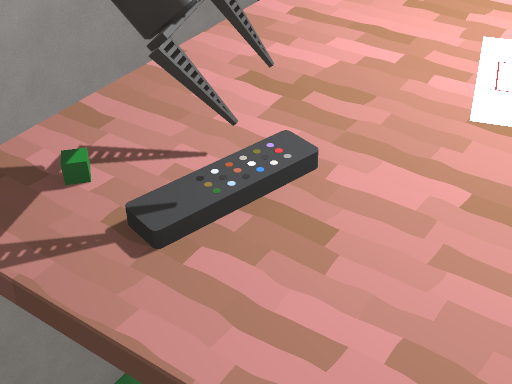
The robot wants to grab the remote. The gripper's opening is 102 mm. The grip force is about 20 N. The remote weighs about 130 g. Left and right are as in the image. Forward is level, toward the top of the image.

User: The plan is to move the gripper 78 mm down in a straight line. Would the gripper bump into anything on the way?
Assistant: Yes.
